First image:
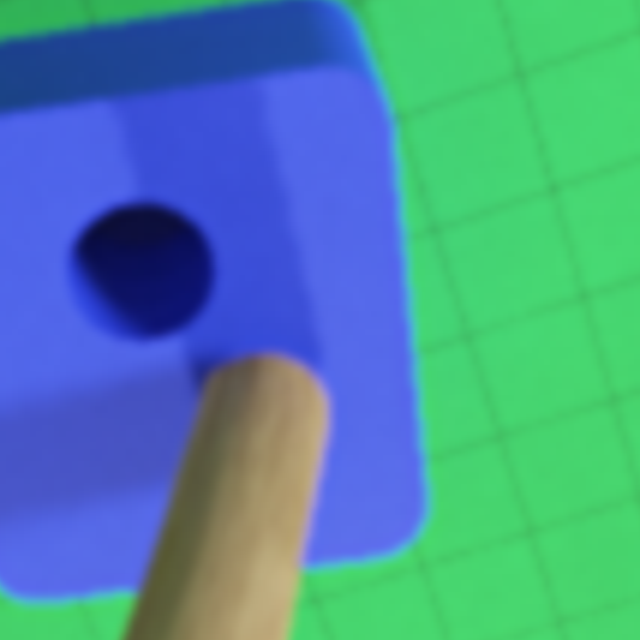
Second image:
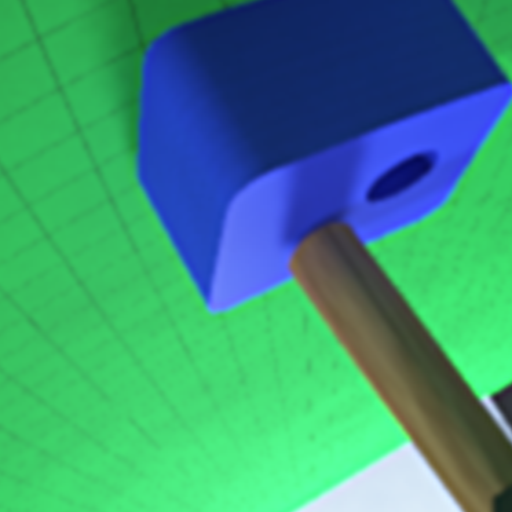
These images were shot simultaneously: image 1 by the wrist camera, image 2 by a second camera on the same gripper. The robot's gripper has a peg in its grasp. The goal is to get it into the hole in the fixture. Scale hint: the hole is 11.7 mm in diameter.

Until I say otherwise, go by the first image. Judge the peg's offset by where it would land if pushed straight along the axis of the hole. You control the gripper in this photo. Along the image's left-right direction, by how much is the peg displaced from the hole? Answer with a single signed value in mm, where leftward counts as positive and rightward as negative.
-8.7 mm
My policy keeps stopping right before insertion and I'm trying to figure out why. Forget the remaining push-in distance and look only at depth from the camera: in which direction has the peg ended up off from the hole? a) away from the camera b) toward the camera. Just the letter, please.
a
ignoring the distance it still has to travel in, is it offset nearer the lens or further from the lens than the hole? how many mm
further from the lens, 11.8 mm
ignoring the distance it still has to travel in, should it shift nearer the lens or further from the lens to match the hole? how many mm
nearer the lens, 11.8 mm
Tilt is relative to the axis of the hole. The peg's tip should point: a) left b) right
a
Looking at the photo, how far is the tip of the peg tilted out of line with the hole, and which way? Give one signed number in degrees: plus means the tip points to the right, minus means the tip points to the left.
10.0°
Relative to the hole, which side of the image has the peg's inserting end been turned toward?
Right
